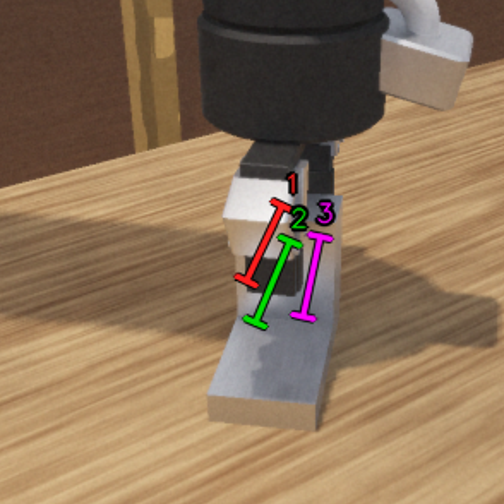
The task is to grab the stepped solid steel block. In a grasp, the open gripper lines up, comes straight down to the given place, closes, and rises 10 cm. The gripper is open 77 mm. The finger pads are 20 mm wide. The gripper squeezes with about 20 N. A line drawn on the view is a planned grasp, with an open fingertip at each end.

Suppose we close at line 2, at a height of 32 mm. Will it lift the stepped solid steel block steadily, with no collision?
Yes.
